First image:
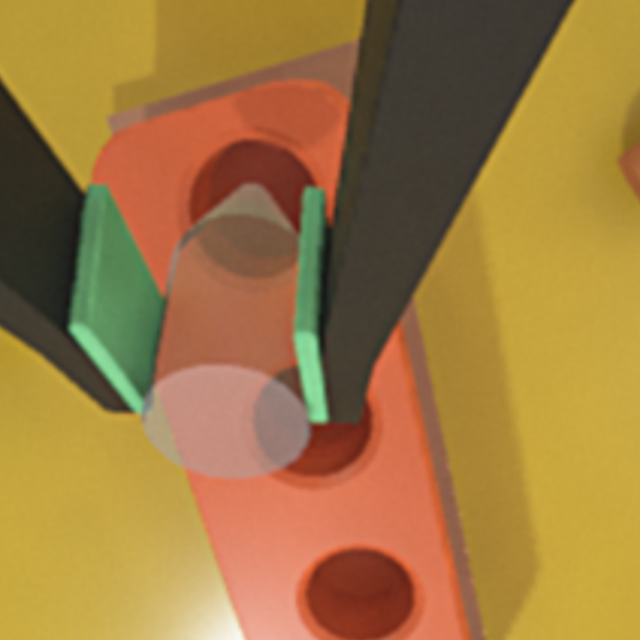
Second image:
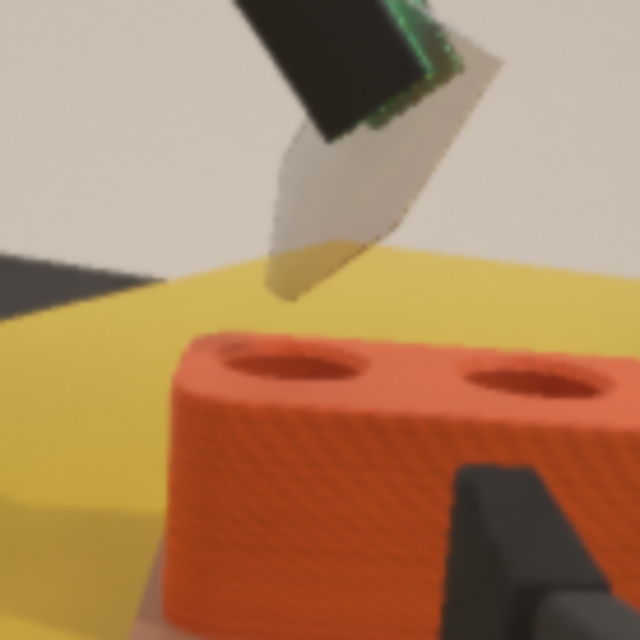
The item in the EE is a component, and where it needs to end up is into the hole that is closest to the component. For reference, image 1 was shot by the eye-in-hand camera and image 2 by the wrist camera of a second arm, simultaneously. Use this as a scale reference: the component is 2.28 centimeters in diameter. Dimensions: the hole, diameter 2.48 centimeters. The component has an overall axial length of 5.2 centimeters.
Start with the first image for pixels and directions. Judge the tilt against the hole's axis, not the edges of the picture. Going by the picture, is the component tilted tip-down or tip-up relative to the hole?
tip-up
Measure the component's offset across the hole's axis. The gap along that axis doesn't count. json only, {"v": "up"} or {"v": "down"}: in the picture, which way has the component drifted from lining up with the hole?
{"v": "up"}
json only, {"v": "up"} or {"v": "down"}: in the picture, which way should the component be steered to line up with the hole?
{"v": "down"}
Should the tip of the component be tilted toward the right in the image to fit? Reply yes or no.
yes
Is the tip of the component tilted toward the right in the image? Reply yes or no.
no
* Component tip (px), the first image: (252, 198)
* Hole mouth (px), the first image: (253, 212)
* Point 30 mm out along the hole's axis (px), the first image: (229, 238)
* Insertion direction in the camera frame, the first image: [0.09, -0.45, 0.89]
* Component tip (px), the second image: (278, 292)
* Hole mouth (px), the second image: (292, 359)
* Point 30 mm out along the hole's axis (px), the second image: (304, 188)
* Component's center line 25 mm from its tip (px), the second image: (354, 169)
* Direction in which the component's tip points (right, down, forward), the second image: [-0.49, 0.77, 0.40]
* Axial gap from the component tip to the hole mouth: 11.4 mm
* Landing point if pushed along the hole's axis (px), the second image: (274, 355)
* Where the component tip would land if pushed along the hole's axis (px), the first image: (260, 191)
